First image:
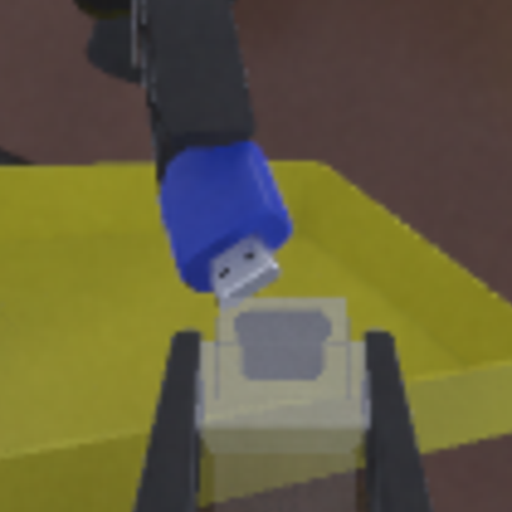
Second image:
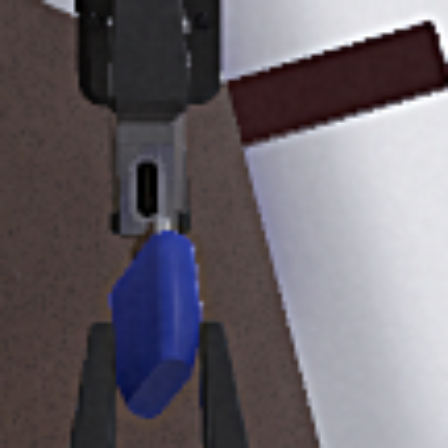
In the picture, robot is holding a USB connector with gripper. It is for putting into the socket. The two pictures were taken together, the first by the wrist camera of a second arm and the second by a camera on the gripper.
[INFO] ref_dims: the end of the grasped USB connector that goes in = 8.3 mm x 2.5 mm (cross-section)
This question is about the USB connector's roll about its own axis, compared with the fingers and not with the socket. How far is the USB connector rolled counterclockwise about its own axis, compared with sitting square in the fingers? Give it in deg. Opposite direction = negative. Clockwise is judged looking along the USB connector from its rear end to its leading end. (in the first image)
-32
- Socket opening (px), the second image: [147, 189]
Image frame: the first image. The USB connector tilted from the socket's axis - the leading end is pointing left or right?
Right
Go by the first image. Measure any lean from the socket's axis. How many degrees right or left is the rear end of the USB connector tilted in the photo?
13° left.
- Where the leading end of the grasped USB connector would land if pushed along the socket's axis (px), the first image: [247, 325]
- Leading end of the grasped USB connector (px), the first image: [248, 289]
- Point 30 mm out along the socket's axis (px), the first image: [282, 181]
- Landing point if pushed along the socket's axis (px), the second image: [149, 214]
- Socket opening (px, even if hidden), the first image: [282, 327]
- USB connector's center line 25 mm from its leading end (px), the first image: [208, 169]
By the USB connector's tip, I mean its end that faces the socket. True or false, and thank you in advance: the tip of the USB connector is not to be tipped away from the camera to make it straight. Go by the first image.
True
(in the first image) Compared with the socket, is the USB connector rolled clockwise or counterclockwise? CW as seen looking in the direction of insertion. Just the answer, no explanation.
Clockwise
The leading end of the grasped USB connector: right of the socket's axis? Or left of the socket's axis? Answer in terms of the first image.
Left
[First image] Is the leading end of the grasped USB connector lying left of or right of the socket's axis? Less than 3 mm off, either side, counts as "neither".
Left
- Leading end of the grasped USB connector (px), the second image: [149, 235]
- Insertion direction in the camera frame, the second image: [0.02, -0.29, 0.96]
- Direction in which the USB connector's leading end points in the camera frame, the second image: [-0.02, -0.50, 0.87]
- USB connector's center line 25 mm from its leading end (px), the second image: [158, 368]
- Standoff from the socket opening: 6.8 mm
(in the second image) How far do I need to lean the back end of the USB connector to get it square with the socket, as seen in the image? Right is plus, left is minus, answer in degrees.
-2°
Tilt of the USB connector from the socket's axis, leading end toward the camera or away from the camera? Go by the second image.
Toward
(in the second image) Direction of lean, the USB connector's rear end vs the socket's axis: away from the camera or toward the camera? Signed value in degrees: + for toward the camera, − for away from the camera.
-13
